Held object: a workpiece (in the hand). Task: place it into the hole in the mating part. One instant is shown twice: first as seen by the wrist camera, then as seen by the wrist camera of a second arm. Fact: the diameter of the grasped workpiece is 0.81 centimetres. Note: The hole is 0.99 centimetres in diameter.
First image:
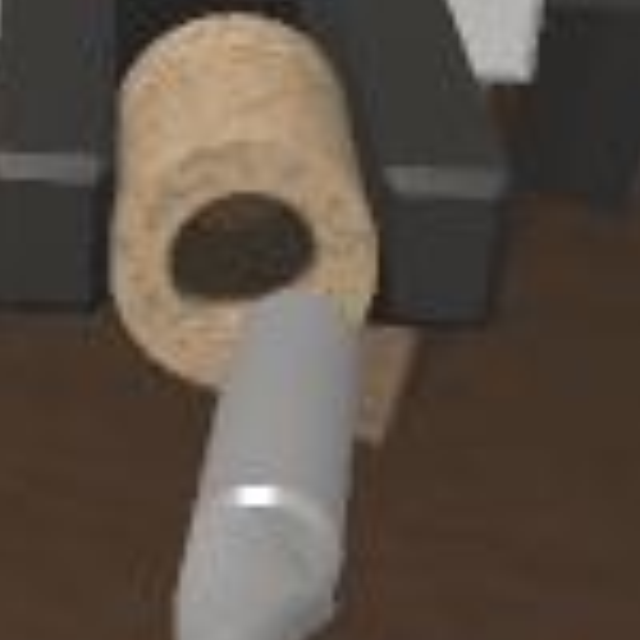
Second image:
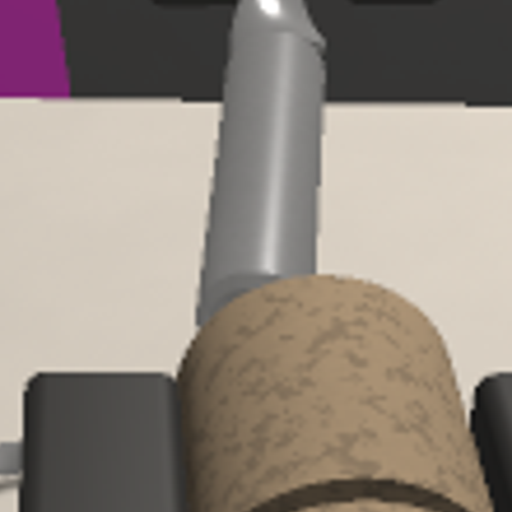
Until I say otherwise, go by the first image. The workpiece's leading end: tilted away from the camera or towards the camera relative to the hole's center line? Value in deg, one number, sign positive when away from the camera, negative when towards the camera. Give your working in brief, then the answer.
Leading end at [296, 344]
30 mm back along its center line: [268, 522]
If it were straight, that would be at [329, 565]
The difference has a component of 48.1 px towards the camera
At about 16.23 px/mm, that's 48.1 / 16.23 = 3.0 mm
Its back end leans asin(3.0 / 30) = 6° that way, so its leading end points away from the camera
Answer: +6
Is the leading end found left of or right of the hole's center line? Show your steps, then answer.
Leading end at [296, 344], hole at [244, 267]
Gap along the axis ≈ 10.0 mm
Pushed straight in, it lands at [288, 285]
Its miss has a component of 41.1 px right
Scale that way ≈ 15.09 px/mm
Offset = 41.1 / 15.09 = 2.7 mm
Answer: right
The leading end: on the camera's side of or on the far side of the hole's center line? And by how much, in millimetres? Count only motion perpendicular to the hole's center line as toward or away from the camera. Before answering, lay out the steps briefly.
The first image: leading end at [296, 344], hole at [244, 267]
The second image: leading end at [253, 326], hole at [313, 394]
Let g be the gap along the axis, d the offset away from the first image's camera, and s the offset to the right in the first image
s ≈ 2.7 mm
In the first image it looks 5.3 mm out along the axis: 0.37 g + 0.93 d - 0.02 s = 5.3
In the second image it looks 5.3 mm out along the axis: 0.57 g - 0.75 d + 0.33 s = 5.3
Solving: g = 10.0 mm, d = 1.8 mm
Answer: far side, 1.8 mm
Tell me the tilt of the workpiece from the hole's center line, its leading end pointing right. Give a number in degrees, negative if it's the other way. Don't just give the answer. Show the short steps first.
Leading end at [296, 344]
30 mm back along its center line: [268, 522]
If it were straight, that would be at [329, 565]
The difference has a component of 54.6 px left
At about 18.64 px/mm, that's 54.6 / 18.64 = 2.9 mm
Its back end leans asin(2.9 / 30) = 6° that way, so its leading end points right
Answer: +6
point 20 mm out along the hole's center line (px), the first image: [258, 390]
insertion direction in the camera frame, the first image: [0.09, -0.51, 0.86]
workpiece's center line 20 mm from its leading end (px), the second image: [267, 171]
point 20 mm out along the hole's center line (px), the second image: [286, 239]
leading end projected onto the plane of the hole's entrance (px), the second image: [264, 409]
